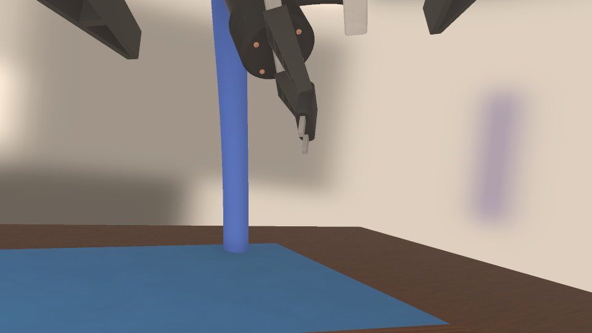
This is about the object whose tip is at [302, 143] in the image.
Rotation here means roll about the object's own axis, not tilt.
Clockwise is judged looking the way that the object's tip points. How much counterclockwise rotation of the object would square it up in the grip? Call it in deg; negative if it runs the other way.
4
